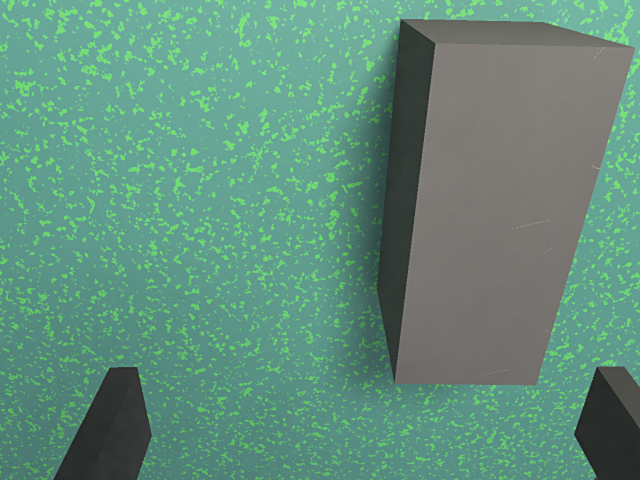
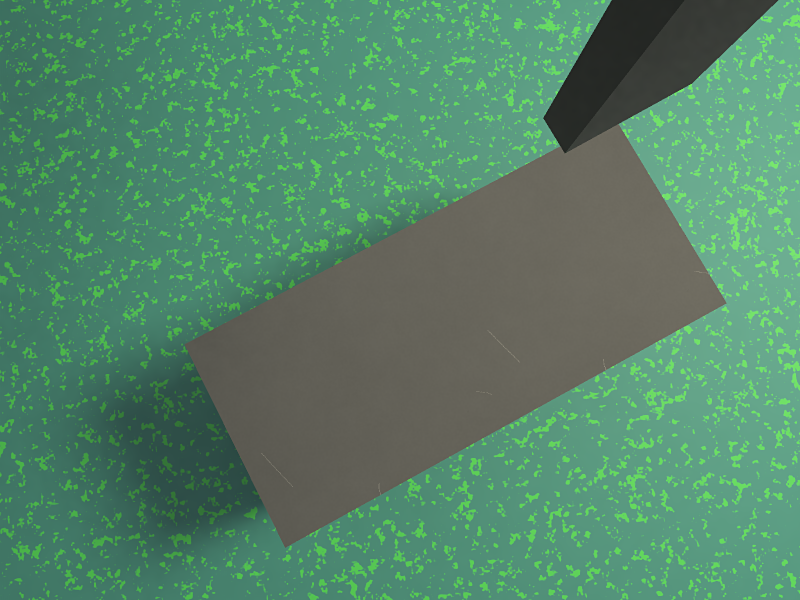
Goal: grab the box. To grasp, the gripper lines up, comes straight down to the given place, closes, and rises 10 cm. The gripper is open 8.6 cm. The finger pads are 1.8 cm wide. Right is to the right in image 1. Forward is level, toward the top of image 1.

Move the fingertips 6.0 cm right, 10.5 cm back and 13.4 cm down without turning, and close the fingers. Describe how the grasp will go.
The fingers miss it, and close on air.
